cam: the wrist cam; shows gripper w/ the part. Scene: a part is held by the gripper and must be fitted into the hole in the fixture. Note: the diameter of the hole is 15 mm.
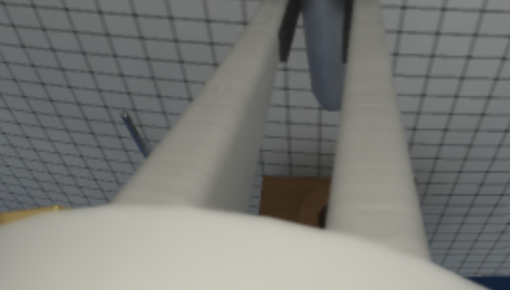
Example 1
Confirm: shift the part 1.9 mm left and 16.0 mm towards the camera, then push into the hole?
Yes. It's already straight, so go ahead.
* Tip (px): x=332, y=99
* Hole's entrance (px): x=339, y=217
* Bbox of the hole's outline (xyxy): [317, 198, 360, 236]
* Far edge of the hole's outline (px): x=337, y=198
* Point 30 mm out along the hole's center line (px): x=335, y=181
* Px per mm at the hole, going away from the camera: 2.6
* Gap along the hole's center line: 53.2 mm
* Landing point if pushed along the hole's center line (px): x=340, y=177
